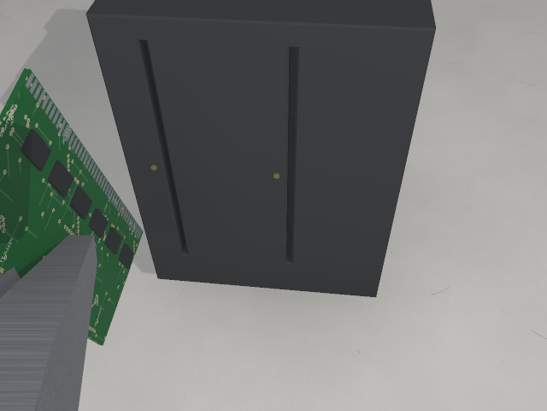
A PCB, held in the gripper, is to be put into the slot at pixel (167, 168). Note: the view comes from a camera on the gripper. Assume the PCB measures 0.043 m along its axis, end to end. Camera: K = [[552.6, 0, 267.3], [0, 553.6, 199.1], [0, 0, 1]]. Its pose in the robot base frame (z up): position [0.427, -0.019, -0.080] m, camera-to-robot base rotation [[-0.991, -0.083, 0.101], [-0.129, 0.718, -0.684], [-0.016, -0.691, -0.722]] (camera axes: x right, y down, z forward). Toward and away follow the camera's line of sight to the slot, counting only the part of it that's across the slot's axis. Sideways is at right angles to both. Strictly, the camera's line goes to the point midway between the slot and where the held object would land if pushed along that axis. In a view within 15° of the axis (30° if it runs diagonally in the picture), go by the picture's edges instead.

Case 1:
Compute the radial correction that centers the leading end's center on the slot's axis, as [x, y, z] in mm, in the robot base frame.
[-14.9, -0.3, -12.3]
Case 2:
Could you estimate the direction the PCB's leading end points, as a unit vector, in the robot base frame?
[-0.11, -0.95, 0.30]
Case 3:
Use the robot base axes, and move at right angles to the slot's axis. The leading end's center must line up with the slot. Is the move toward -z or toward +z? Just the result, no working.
-z
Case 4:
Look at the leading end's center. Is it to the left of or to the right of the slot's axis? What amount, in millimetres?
18.8 mm left
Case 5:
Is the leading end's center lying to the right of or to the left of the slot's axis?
Left
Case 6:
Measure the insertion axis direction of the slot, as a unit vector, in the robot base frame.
[0.02, -1.00, 0.00]
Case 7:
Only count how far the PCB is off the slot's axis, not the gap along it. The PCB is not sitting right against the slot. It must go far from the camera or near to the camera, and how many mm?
Far from the camera, by 4.5 mm.
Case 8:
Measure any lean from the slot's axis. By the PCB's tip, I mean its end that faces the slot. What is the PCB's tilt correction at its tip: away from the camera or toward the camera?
The tip needs 19° away from the camera.
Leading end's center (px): (98, 170)
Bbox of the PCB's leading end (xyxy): [29, 74, 141, 228]
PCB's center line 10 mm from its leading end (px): (86, 200)
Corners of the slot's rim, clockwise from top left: (139, 48), (146, 48), (186, 252), (181, 251)
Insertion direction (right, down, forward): [0.11, -0.72, 0.69]
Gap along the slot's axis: 15.5 mm
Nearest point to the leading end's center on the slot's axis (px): (155, 202)
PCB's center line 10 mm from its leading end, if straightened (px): (87, 194)
